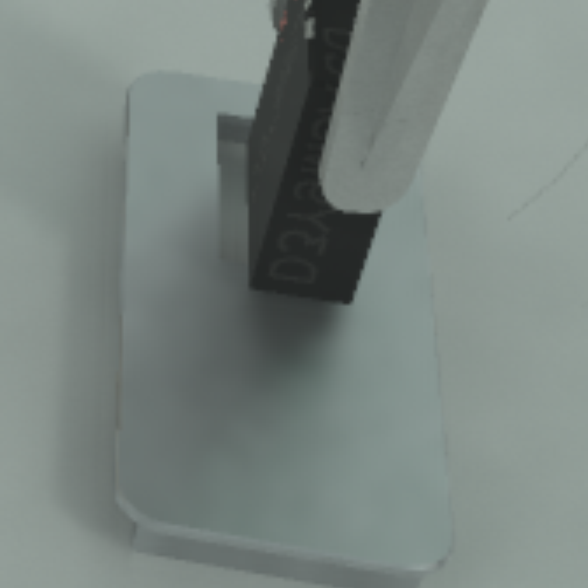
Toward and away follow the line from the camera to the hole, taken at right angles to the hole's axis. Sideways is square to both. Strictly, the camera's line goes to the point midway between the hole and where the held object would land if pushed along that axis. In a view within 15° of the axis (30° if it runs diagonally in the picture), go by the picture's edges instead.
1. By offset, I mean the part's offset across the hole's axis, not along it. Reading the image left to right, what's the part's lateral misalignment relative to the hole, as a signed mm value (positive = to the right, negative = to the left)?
+4.6 mm

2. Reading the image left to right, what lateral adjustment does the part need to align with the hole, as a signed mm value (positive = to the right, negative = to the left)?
-4.6 mm

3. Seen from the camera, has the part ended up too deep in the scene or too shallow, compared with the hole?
Too shallow

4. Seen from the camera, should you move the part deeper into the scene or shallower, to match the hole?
Deeper

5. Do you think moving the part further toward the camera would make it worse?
Yes

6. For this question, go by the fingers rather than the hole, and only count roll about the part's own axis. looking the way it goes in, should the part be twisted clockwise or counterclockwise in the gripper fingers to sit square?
counterclockwise

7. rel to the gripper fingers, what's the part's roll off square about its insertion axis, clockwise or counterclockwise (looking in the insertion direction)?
clockwise
